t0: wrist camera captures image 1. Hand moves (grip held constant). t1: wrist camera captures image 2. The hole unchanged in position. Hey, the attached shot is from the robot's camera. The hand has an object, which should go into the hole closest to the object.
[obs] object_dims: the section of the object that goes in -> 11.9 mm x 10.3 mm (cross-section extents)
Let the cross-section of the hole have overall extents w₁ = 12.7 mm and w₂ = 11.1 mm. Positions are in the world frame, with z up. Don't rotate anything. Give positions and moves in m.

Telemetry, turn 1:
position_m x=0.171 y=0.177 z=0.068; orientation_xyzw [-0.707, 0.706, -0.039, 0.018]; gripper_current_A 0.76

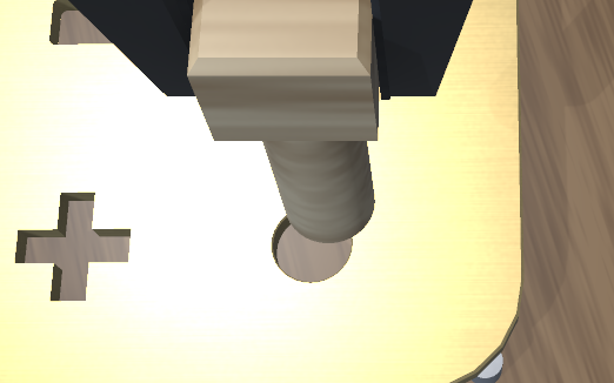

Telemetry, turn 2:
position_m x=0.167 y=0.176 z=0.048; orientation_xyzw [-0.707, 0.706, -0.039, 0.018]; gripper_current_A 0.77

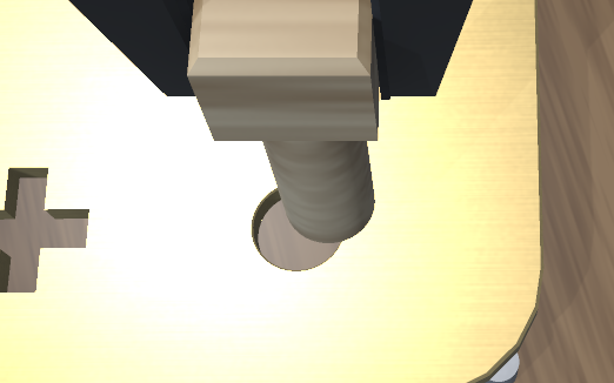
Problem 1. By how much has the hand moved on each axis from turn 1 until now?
x=-0.004 y=-0.001 z=-0.020

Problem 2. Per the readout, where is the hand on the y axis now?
0.176

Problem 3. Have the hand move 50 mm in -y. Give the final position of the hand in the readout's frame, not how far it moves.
x=0.167 y=0.126 z=0.048
